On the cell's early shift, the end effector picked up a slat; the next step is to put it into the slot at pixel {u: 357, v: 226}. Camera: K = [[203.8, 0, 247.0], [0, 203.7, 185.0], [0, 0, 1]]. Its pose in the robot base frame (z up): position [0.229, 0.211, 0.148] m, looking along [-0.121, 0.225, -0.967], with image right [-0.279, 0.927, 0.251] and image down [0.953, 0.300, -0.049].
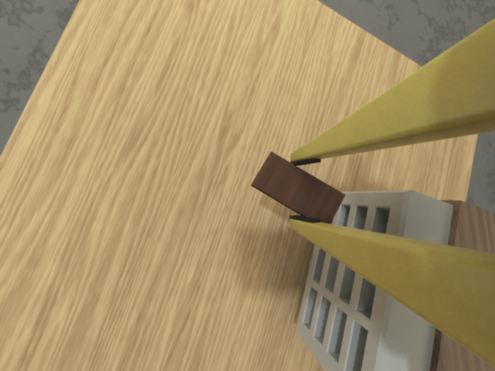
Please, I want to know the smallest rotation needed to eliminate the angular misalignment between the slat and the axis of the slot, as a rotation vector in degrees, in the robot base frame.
[-13, 0, 16]
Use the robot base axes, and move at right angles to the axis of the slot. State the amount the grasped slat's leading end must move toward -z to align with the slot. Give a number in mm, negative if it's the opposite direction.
-1.9
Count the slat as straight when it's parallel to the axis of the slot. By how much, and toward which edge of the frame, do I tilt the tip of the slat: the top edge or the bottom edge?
15° toward the top edge
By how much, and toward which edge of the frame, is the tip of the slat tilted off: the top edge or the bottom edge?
15° toward the bottom edge
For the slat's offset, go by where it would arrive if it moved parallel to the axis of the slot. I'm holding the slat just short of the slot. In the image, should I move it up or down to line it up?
down
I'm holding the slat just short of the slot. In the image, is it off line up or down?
up
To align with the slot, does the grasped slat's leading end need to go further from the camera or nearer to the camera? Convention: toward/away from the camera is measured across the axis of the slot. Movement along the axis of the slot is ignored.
nearer
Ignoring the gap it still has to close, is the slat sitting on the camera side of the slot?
No
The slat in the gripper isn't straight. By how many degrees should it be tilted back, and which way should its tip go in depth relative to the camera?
15°, tip away from the camera
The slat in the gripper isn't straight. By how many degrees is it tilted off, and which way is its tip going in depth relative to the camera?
15°, tip toward the camera
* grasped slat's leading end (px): (334, 212)
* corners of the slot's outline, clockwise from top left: (356, 205), (367, 206), (359, 249), (348, 245)
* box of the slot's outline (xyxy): [348, 205, 367, 249]
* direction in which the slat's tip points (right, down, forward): [0.86, 0.51, -0.03]
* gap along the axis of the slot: 14.6 mm
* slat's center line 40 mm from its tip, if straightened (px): (266, 191)
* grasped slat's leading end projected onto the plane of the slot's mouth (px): (356, 218)
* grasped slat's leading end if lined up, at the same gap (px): (335, 220)
